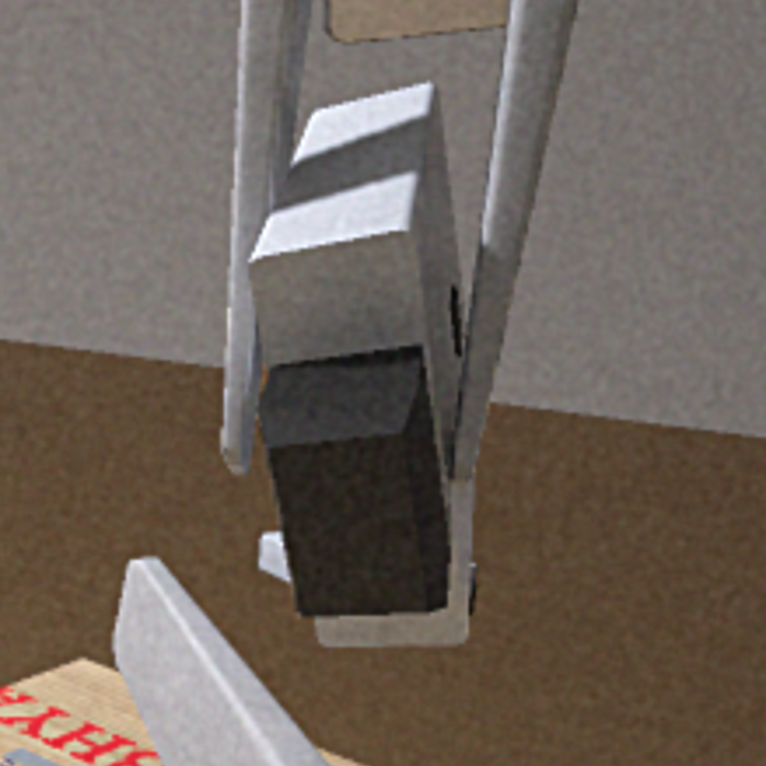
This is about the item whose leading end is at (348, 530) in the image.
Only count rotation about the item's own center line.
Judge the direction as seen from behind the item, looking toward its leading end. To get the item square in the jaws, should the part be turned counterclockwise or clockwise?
counterclockwise

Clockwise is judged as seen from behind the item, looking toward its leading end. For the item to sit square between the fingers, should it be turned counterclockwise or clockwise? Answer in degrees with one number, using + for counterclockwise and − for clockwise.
+12.3
